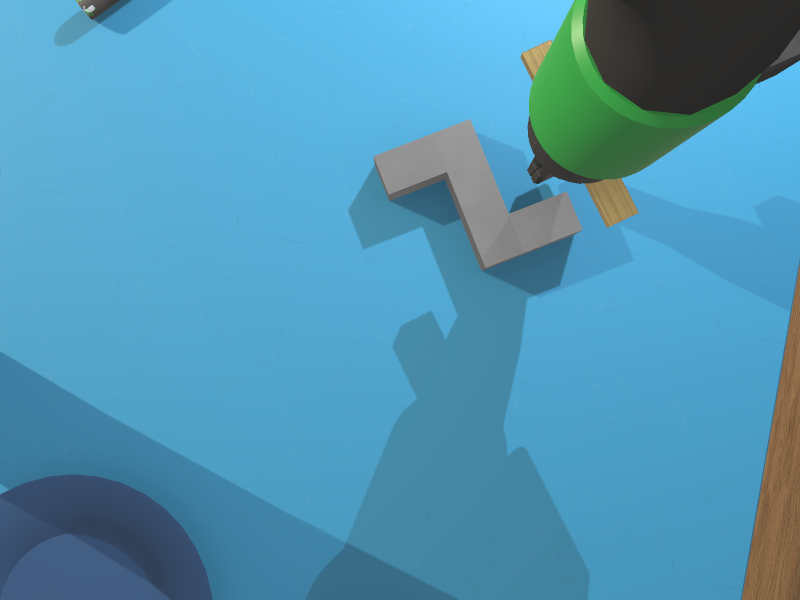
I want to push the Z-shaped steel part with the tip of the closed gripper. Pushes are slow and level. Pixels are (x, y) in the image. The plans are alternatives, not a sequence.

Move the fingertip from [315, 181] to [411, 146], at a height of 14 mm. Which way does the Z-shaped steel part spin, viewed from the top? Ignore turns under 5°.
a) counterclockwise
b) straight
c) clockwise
c

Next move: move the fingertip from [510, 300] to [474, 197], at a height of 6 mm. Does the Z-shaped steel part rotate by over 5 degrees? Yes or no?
No

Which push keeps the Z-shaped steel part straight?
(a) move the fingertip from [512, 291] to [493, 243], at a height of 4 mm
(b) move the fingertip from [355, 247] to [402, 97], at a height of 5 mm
(a)

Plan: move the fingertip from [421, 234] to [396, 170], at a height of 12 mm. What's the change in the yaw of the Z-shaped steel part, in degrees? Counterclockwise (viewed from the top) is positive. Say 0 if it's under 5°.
-13

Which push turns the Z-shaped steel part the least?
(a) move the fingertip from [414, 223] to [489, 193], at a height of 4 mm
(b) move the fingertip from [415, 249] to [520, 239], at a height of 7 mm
(a)

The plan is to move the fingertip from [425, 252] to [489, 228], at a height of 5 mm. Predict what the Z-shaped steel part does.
It slides, and turns counterclockwise by about 25° (seen from above).

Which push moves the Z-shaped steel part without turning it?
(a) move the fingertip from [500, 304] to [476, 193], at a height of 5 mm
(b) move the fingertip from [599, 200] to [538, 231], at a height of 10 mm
(a)

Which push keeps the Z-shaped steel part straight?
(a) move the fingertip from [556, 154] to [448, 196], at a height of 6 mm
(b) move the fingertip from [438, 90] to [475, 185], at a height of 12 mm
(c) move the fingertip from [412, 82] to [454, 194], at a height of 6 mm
(b)

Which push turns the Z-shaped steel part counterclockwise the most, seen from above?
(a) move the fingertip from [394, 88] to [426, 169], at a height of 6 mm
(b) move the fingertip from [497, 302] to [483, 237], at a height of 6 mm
(a)
